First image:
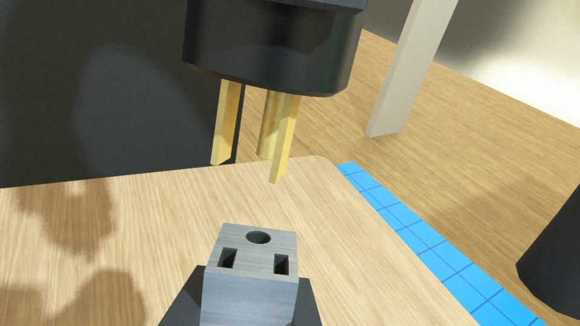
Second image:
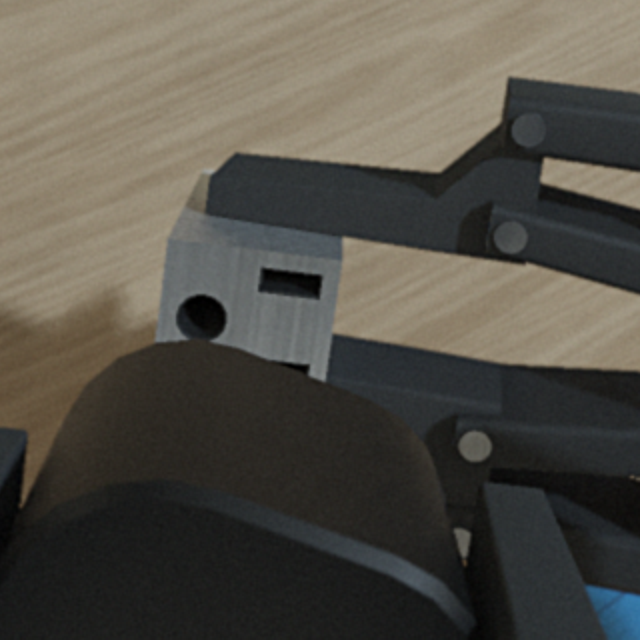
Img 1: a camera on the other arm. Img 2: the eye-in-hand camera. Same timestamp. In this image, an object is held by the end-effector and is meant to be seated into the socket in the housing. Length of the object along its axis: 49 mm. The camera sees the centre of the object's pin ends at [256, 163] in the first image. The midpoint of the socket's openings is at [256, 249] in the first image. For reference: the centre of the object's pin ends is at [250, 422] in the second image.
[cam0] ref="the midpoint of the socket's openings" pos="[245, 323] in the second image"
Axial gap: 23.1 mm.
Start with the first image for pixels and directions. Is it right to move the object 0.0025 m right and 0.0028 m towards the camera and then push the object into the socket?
No. That move goes the wrong way. Tilt the object's tail end 3 degrees left and 2 degrees away from the camera, pivoting on its leading end. Turn it 16 degrees counterclockwise, as seen from its tail end. Shift the object 0.0025 m right and 0.0028 m away from the camera. Then guide it straight in.
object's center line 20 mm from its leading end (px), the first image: [273, 72]
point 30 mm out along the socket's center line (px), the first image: [272, 132]
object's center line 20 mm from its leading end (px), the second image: [243, 508]
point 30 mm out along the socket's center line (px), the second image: [221, 428]
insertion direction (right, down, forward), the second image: [-0.05, -0.18, 0.98]
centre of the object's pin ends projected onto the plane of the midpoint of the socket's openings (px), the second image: [264, 343]
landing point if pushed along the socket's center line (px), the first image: [245, 254]
